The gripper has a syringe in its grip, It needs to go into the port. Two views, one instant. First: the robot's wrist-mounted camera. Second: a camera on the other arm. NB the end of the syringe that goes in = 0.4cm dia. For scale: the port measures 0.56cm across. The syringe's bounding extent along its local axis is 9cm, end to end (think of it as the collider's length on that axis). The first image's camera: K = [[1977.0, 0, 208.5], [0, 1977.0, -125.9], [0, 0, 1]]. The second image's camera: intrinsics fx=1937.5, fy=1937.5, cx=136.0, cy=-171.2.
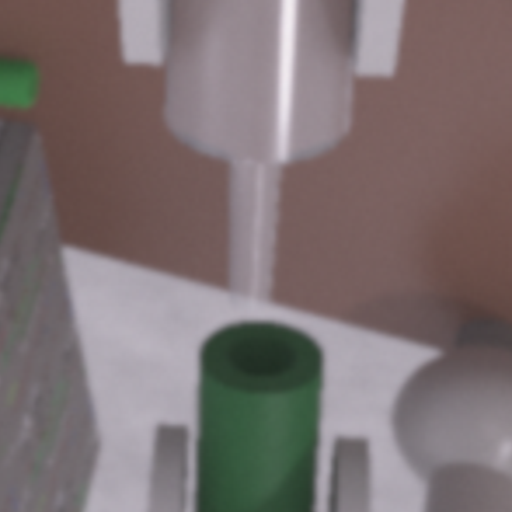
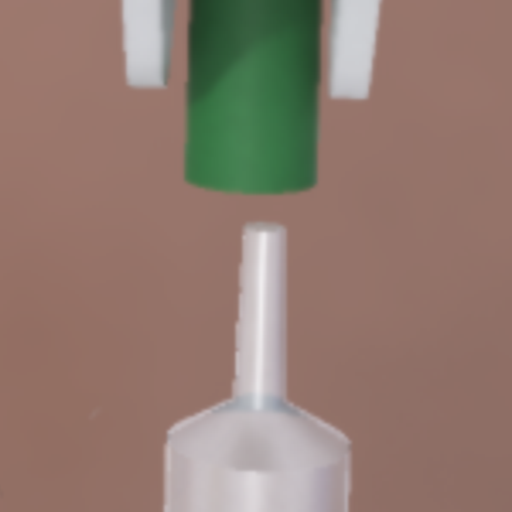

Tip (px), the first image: (249, 299)
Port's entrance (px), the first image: (261, 355)
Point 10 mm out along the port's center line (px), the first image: (266, 247)
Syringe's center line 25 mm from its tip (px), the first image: (262, 15)
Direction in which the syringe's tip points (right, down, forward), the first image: [-0.03, 0.93, 0.36]
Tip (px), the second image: (264, 227)
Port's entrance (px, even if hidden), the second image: (250, 180)
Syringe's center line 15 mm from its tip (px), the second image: (258, 421)
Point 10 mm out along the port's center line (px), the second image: (246, 312)
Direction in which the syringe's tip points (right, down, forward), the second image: [0.03, -1.00, -0.02]
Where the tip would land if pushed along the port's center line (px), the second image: (265, 176)
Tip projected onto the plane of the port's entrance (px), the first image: (248, 341)

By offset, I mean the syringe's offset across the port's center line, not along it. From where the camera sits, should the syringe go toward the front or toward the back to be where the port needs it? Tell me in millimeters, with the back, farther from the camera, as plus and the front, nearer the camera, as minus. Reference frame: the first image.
-1.9 mm

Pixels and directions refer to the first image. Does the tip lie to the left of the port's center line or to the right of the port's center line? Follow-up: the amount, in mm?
Left, 1.1 mm
